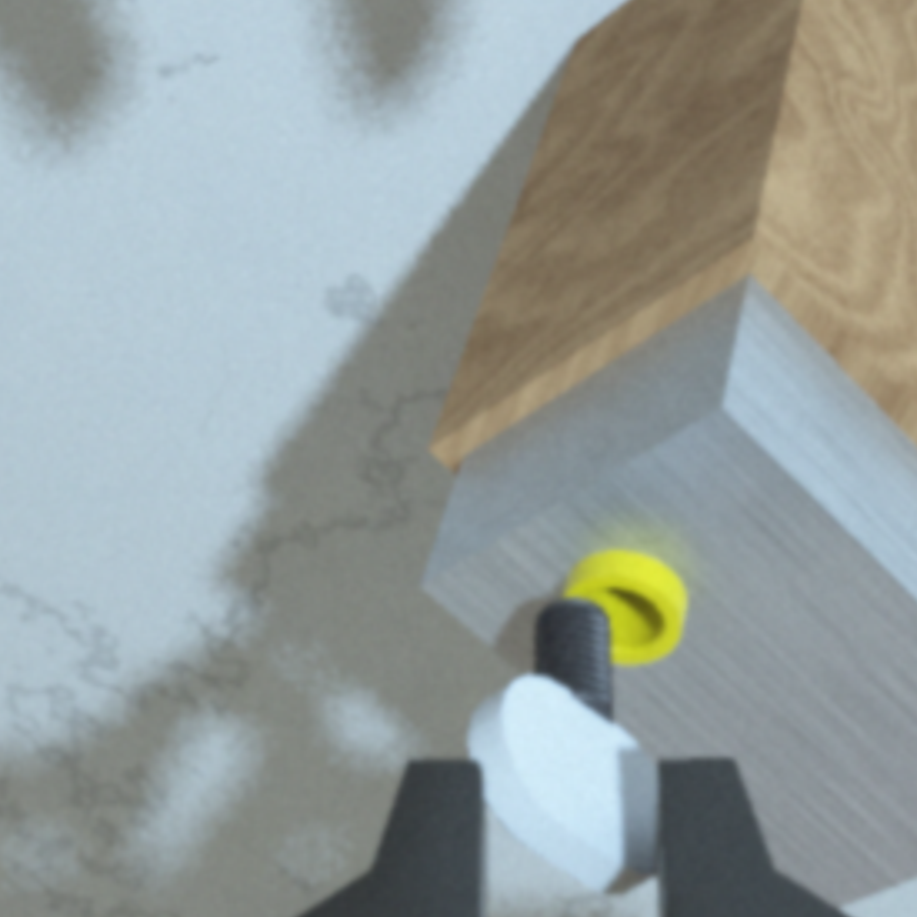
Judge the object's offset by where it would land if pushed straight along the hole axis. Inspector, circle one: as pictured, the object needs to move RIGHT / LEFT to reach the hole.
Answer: Right
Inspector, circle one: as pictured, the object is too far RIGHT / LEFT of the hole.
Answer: Left
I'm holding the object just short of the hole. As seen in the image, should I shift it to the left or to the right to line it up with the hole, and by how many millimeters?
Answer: To the right, 3.5 mm
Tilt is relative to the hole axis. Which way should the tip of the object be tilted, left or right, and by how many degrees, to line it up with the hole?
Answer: Right, 10.7 degrees
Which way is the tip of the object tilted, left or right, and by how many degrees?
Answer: Left, 10.7 degrees
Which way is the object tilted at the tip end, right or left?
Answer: Left
